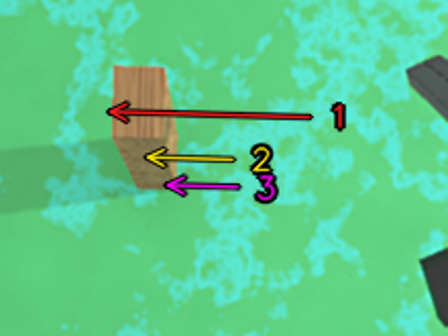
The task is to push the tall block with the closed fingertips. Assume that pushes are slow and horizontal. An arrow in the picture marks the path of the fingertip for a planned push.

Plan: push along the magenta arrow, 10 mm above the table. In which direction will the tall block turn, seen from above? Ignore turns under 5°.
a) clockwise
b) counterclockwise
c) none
a
